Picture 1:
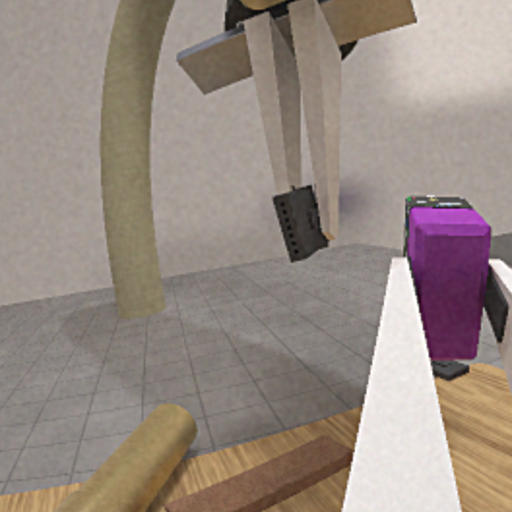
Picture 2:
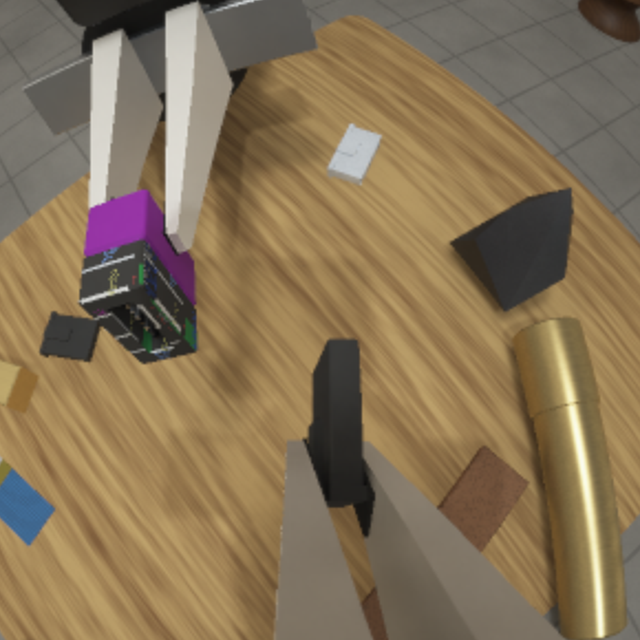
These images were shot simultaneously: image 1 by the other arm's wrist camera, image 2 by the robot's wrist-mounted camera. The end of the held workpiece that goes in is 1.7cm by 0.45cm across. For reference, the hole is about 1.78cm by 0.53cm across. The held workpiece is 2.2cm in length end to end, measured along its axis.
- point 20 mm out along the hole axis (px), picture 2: (141, 433)
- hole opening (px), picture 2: (142, 330)
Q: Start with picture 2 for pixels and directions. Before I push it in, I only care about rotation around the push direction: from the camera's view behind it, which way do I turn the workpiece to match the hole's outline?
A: Counterclockwise
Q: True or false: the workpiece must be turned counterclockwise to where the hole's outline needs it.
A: True
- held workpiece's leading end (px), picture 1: (289, 227)
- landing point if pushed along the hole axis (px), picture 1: (278, 244)
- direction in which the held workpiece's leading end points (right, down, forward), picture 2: [0.02, -0.97, 0.23]
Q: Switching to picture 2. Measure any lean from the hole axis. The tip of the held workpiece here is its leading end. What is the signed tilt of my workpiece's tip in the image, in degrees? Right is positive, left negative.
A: 5°
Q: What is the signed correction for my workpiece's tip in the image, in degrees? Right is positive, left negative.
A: -5°
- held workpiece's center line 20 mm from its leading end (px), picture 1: (310, 218)
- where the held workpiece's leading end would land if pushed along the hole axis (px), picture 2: (320, 284)
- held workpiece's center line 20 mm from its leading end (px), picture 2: (335, 489)
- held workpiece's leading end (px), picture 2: (333, 357)
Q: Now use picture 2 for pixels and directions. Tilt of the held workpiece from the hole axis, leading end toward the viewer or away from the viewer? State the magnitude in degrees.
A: toward, 9°
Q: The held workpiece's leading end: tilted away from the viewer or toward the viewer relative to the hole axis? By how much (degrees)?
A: toward, 9°
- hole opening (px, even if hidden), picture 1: (432, 254)
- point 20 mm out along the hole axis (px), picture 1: (423, 229)
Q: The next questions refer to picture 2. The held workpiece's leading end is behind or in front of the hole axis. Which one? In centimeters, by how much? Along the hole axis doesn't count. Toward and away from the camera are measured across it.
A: in front, 1.05 cm
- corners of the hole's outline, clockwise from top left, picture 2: (105, 309), (132, 301), (174, 348), (150, 354)
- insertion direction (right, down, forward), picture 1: [-0.07, 0.28, -0.96]
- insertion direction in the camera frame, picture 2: [-0.06, -0.92, 0.38]
